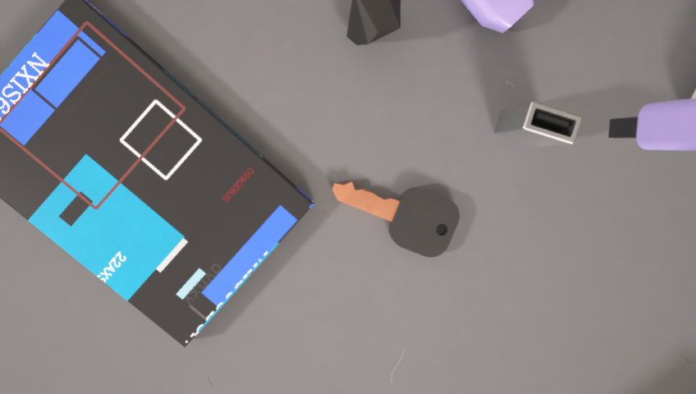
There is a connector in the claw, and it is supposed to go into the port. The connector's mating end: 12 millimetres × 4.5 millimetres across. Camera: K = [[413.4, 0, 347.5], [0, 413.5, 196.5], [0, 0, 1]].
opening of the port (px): [553, 122]
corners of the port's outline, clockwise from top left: [535, 107], [576, 120], [570, 137], [530, 124]
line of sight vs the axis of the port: 30°
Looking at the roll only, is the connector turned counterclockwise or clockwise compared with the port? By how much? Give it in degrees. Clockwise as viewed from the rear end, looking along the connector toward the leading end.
counterclockwise, 16°
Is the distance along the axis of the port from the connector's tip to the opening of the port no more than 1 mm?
no
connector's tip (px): [633, 128]
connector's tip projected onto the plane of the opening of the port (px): [583, 134]
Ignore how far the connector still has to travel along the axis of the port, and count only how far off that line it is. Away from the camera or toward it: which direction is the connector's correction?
Toward the camera.
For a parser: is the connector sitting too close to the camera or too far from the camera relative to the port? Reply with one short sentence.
It is too far from the camera.
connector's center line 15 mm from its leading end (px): [686, 126]
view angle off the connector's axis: 37°
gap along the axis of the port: 19 mm
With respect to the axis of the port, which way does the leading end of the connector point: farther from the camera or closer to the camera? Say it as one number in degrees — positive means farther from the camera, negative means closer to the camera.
1
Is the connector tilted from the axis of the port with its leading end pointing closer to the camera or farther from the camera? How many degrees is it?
farther, 1°
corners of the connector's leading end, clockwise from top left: [609, 118], [658, 119], [656, 138], [607, 138]
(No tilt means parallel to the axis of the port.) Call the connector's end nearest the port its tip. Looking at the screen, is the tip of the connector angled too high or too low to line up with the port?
Too high
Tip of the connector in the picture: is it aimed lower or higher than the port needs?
higher
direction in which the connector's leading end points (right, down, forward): [-0.04, -0.13, 0.99]
